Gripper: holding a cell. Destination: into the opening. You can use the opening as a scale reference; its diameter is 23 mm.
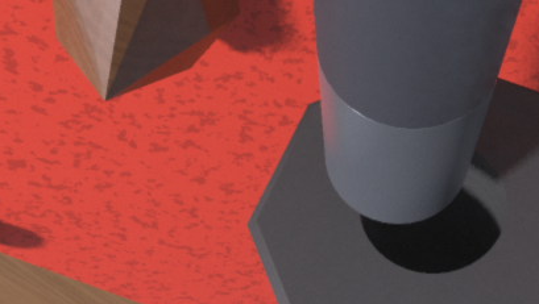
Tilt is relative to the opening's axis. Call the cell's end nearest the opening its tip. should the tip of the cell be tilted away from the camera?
no
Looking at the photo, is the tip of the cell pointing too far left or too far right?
It's pointing too far left.
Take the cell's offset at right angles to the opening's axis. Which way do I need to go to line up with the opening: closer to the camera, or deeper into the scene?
Closer to the camera.
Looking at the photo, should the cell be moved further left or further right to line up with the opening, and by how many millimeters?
Further right, 5.2 mm
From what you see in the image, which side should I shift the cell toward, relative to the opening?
The right
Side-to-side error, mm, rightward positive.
-5.2 mm
